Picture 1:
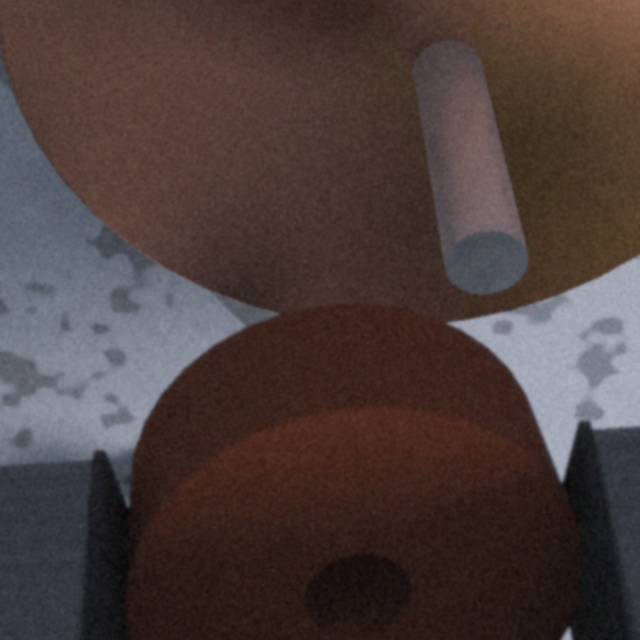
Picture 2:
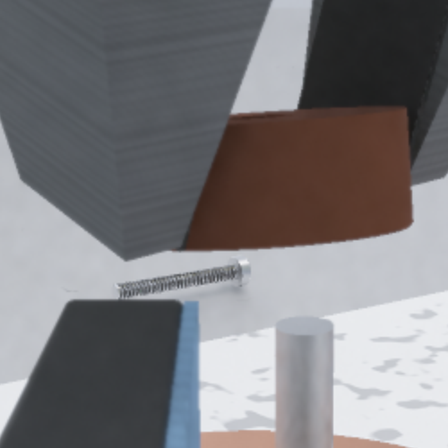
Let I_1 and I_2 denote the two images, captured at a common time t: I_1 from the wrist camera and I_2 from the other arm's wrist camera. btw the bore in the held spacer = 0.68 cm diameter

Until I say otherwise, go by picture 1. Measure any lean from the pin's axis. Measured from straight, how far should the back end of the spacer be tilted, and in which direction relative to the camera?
9.5°, away from the camera
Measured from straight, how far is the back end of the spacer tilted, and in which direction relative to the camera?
9.5°, toward the camera
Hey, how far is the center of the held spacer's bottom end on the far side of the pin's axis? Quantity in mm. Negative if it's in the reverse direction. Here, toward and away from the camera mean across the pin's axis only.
+6
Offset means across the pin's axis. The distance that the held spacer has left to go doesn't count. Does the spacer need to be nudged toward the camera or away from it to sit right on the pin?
Toward it
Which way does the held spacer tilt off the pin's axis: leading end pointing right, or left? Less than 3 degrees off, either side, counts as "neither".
left
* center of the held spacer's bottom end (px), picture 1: [338, 476]
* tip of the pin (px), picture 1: [486, 263]
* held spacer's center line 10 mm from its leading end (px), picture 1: [355, 579]
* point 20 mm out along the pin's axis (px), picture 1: [528, 470]
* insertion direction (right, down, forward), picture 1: [-0.04, -0.59, 0.81]
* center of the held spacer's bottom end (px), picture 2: [267, 233]
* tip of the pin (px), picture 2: [304, 325]
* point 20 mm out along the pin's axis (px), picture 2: [305, 142]
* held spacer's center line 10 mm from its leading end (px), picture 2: [260, 131]
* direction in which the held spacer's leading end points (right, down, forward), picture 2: [0.06, 1.00, 0.04]
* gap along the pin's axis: 14 mm
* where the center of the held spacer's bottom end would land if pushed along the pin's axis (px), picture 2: [267, 368]
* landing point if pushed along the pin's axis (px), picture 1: [330, 336]
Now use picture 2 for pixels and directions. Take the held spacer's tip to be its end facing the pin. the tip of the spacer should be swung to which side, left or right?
left
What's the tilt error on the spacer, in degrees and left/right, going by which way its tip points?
3.9° right
